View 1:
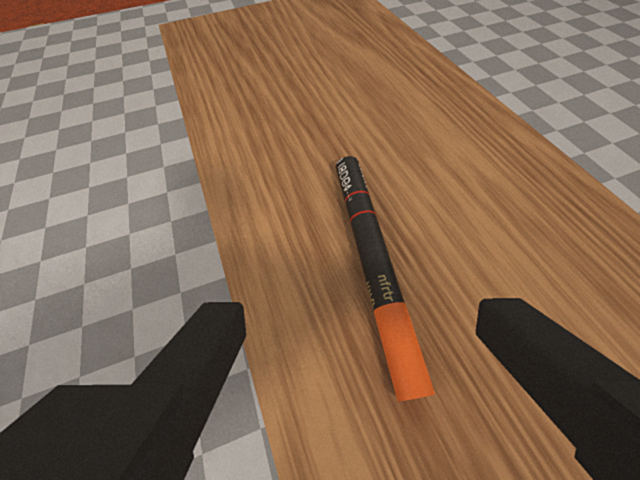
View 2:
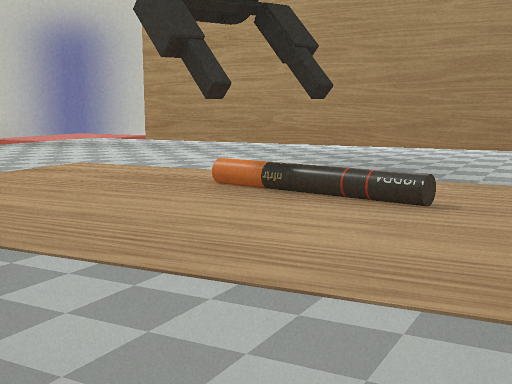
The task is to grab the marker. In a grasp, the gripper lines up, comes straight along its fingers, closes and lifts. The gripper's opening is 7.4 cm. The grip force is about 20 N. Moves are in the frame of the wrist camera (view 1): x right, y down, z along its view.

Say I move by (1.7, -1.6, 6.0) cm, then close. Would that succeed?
Yes.

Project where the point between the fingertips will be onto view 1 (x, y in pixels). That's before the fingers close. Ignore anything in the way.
(375, 258)
